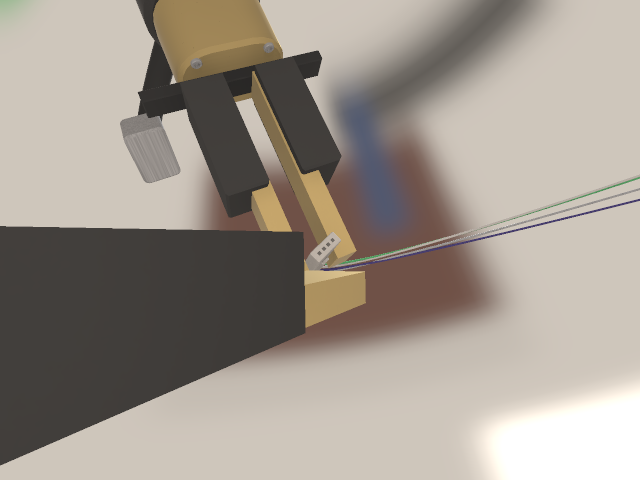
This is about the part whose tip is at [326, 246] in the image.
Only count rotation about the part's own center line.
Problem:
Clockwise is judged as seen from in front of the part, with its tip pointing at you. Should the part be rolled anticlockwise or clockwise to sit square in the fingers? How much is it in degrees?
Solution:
clockwise, 22 degrees
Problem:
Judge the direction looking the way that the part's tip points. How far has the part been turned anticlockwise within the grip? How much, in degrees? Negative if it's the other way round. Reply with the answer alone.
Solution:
-22
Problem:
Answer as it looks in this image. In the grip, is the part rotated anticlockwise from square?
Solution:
yes
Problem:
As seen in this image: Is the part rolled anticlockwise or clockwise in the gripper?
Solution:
anticlockwise
